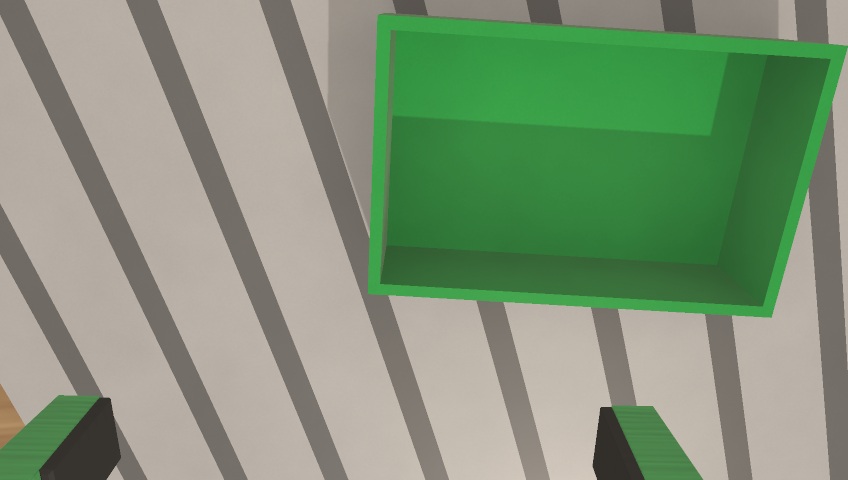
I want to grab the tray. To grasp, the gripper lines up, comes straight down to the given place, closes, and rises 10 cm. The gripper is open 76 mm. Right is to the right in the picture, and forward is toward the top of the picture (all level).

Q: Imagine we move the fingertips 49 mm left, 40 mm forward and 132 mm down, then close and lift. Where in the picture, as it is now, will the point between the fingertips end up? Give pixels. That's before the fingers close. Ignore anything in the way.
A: (247, 78)

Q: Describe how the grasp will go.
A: A finger hits the tray on the way in.
